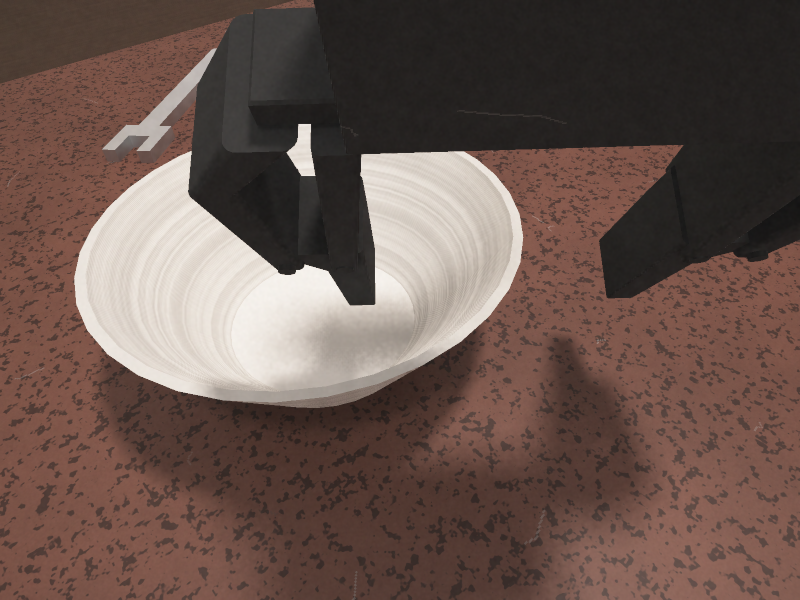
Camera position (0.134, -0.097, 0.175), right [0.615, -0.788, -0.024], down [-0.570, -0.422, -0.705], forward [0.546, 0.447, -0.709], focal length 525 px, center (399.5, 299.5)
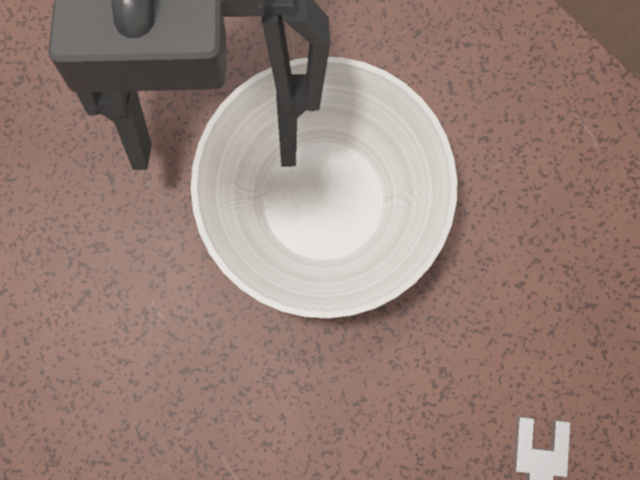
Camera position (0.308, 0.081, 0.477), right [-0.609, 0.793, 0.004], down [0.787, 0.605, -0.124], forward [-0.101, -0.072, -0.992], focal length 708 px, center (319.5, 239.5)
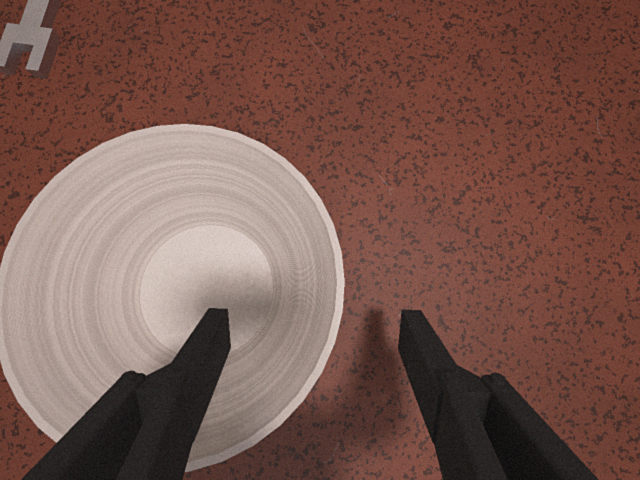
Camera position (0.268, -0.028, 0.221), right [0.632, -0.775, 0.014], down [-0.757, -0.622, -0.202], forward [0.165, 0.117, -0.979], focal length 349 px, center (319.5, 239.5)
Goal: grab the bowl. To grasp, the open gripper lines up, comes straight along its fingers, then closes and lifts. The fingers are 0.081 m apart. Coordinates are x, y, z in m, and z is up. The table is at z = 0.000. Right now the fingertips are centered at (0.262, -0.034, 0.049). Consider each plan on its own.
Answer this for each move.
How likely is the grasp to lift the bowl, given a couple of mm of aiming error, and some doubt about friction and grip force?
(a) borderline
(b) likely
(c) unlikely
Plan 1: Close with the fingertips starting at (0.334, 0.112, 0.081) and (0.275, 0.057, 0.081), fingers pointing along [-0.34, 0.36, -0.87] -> c
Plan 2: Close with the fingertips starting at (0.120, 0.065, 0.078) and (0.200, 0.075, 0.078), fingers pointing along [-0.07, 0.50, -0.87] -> c
